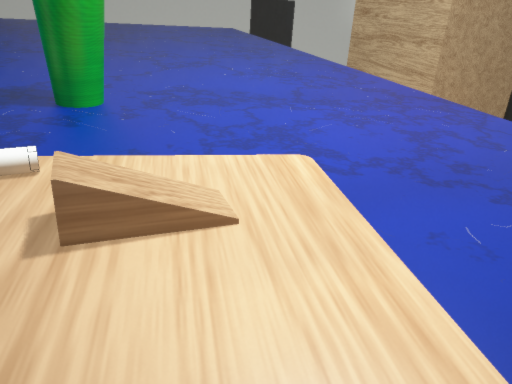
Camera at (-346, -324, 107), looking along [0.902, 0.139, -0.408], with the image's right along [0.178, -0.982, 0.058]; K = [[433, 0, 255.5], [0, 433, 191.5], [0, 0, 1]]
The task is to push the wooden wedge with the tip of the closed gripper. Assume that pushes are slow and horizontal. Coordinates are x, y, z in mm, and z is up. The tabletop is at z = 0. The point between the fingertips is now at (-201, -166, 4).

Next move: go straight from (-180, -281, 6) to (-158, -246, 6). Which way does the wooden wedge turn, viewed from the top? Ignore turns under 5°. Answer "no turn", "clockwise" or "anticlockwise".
anticlockwise
